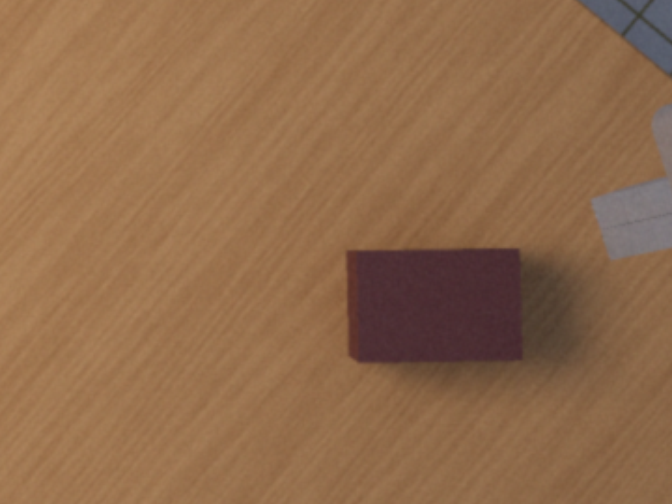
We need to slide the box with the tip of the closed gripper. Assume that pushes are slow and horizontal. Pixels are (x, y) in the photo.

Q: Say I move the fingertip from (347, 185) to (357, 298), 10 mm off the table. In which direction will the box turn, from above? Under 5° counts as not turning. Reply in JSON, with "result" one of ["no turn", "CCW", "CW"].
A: {"result": "CCW"}
